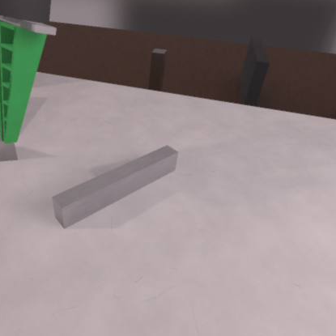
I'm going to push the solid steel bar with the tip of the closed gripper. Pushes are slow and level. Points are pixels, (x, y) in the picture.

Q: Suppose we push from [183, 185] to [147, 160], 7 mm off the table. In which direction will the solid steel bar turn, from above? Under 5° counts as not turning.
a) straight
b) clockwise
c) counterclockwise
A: c
